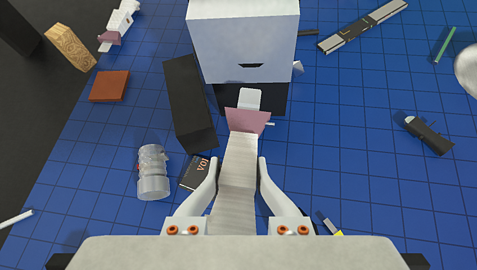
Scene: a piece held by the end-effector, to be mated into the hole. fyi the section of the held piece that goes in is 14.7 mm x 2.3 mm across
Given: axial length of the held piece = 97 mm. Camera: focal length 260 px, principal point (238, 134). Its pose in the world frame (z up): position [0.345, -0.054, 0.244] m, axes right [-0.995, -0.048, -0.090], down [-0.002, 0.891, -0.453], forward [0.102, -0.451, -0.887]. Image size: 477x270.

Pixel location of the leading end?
(251, 89)
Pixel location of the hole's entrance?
(250, 65)
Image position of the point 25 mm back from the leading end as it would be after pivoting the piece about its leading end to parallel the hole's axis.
(250, 120)
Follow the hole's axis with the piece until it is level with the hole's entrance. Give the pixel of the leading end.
(251, 70)
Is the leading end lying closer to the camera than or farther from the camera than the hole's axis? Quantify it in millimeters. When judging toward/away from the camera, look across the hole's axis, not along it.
5.0 mm farther
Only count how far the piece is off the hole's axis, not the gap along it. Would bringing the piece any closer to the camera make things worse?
No
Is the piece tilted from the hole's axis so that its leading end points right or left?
Right
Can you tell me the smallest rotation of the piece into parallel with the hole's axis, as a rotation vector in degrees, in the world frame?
[2, 0, 5]
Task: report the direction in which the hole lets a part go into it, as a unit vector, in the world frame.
[0.00, -1.00, 0.00]
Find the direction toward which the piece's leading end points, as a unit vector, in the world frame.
[-0.09, -0.99, 0.04]
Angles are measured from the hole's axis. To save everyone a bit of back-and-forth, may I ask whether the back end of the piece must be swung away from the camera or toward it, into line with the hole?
Toward
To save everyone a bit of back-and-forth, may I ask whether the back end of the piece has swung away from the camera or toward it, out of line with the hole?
Away
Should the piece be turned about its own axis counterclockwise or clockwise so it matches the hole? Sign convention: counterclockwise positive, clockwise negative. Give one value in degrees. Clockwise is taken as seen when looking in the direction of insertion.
5.2
